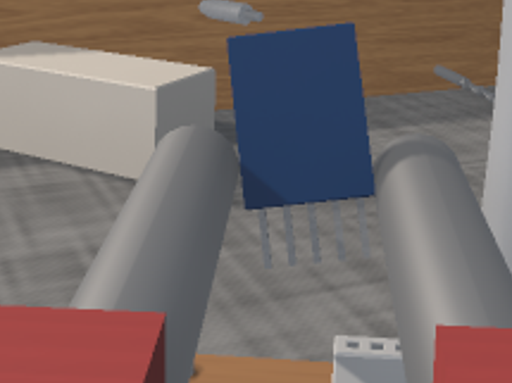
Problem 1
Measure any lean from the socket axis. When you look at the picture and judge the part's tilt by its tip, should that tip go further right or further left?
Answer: The tip should go further left.
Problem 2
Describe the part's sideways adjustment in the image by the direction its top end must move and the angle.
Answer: Right, 10°
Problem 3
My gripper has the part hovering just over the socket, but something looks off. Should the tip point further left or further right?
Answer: Further left.
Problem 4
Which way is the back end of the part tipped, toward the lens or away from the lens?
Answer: Away from the lens
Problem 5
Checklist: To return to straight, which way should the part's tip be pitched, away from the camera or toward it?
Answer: The tip should be pitched 16° away from the camera.
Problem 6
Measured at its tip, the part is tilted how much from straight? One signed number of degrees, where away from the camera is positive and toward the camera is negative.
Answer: -16°
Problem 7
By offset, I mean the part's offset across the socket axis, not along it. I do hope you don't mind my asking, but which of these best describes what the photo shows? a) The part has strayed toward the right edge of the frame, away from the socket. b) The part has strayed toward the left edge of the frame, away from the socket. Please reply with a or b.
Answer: b
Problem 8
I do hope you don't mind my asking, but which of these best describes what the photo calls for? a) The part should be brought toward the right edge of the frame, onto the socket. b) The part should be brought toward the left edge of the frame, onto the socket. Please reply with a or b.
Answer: a
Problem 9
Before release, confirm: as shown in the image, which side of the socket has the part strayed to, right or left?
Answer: Left
